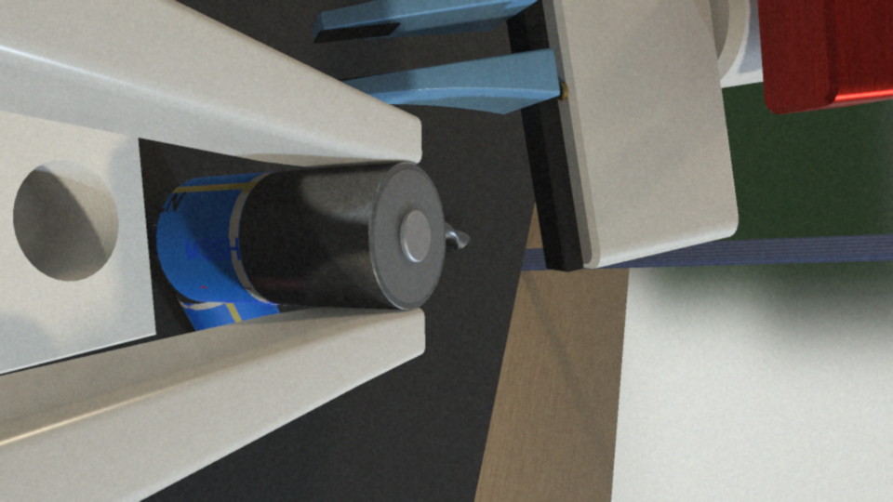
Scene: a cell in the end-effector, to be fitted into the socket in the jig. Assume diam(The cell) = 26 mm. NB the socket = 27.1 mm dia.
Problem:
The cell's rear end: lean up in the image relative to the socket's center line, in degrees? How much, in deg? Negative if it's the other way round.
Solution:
-1
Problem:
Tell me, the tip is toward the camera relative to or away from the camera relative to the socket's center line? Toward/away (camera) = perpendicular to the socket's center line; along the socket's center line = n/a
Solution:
Away
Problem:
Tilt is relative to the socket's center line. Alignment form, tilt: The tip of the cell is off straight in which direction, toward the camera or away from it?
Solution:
The tip is off straight by 6° away from the camera.
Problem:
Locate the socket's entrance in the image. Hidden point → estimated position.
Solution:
(69, 220)
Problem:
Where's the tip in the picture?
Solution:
(206, 239)
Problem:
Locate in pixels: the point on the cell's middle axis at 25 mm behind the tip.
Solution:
(300, 238)
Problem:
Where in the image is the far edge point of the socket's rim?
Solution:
(118, 218)
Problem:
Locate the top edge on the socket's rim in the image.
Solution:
(64, 159)
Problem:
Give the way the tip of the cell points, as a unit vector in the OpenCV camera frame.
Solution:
[-0.88, 0.00, 0.47]
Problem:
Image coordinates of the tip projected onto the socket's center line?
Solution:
(194, 211)
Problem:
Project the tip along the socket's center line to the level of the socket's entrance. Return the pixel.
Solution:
(84, 246)
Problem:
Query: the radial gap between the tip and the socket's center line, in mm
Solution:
6.7
